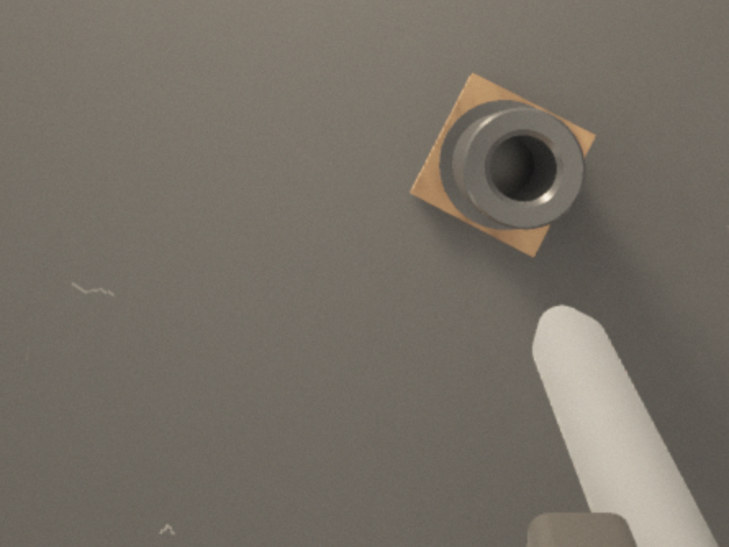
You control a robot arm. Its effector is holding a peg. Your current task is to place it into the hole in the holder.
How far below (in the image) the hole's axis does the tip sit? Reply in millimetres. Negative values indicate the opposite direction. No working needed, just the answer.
16
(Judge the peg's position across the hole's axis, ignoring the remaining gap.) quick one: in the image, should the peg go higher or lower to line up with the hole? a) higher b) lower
a
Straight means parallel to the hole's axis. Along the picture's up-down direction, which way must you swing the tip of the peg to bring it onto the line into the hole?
Downward
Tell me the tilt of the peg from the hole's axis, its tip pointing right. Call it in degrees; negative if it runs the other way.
-4
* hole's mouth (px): [524, 168]
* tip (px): [560, 326]
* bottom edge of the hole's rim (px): [524, 202]
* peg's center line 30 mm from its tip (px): [639, 501]
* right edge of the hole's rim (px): [557, 168]
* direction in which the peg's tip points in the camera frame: [0.00, -0.25, 0.97]
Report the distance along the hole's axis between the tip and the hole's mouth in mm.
Hard to tell when looking along the axis: probably 17 to 32 mm. A side view would help.
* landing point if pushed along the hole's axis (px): [532, 295]
